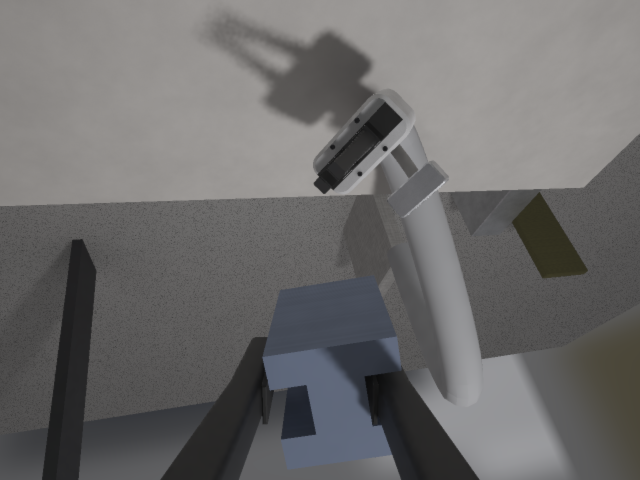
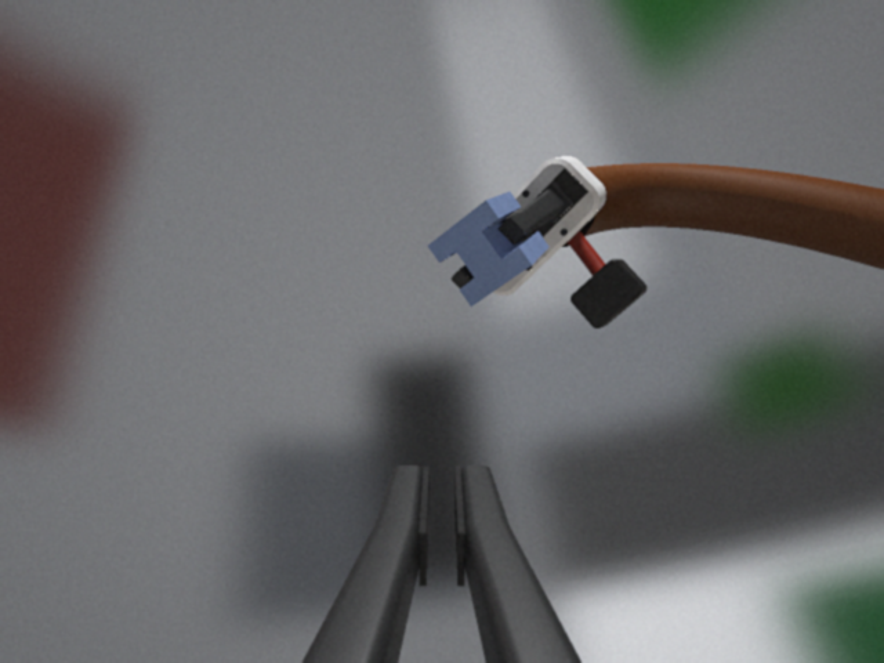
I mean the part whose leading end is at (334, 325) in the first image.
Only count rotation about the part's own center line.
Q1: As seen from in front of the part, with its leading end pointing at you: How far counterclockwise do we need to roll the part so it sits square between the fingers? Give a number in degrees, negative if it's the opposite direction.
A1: 10
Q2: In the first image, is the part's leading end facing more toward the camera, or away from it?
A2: Away
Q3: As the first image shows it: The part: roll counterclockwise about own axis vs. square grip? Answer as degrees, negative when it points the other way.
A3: 10
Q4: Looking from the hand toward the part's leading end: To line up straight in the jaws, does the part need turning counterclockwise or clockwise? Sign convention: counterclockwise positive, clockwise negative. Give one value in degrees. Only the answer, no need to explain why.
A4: -10
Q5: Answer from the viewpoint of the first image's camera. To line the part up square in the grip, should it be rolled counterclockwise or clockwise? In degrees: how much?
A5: 10° clockwise
